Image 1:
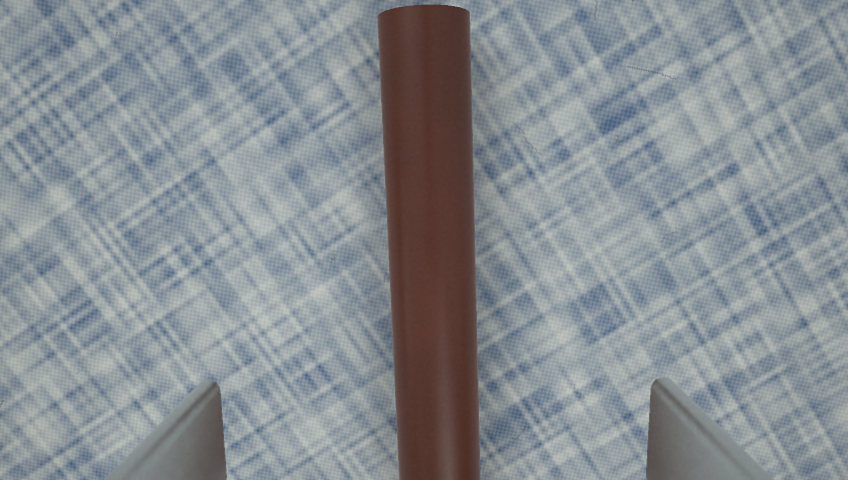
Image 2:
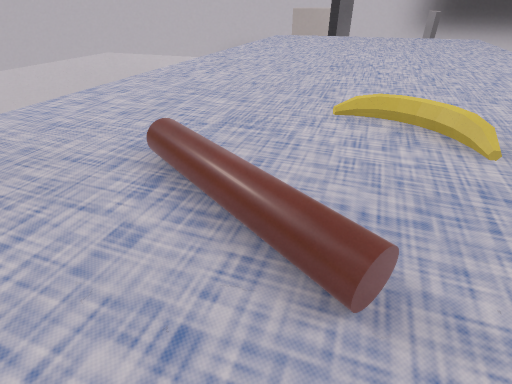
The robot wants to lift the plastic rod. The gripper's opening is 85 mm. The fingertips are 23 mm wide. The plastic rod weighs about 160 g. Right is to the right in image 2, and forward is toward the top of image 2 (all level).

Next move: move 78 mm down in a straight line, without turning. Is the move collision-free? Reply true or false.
true
